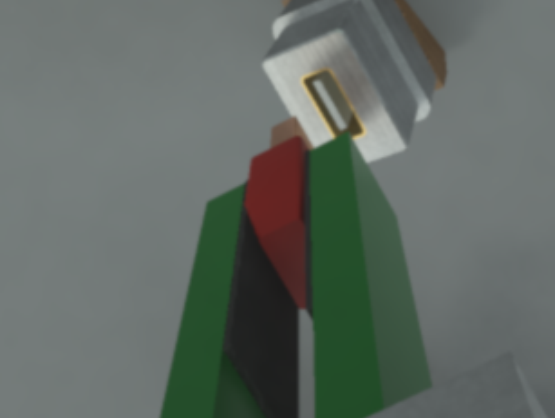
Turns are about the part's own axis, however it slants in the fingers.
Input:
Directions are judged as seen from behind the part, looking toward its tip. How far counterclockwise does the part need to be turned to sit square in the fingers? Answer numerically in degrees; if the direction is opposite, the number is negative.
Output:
0.0
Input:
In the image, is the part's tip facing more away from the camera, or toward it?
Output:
Away
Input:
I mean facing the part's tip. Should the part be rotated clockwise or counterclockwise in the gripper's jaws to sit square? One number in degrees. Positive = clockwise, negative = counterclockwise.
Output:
0.0
